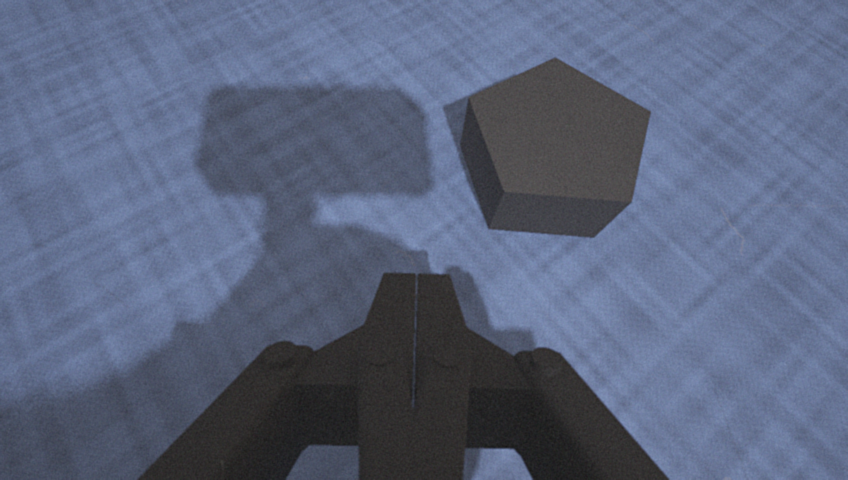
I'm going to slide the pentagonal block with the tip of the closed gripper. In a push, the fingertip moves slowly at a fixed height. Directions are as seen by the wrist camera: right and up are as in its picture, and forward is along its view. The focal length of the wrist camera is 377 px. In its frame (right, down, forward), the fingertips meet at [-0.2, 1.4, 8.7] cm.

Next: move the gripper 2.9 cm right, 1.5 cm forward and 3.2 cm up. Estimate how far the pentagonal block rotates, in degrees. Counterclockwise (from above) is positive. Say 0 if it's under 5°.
0

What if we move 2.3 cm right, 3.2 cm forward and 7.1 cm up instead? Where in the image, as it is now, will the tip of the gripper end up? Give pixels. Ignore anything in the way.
[491, 57]
